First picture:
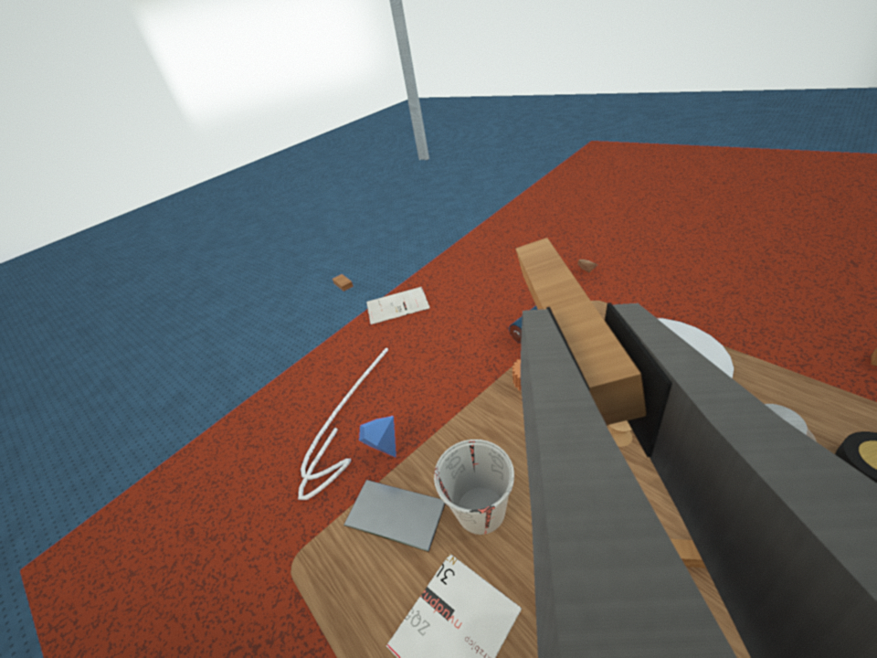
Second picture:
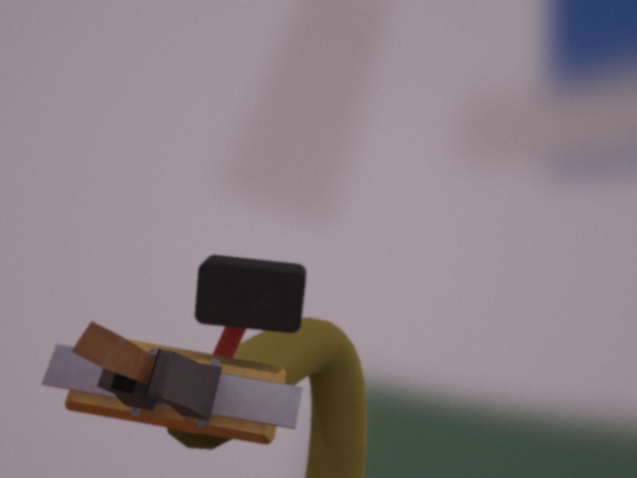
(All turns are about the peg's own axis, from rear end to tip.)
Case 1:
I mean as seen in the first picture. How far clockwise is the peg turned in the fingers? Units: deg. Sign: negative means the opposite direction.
-16
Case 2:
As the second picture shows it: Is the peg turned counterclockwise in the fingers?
no
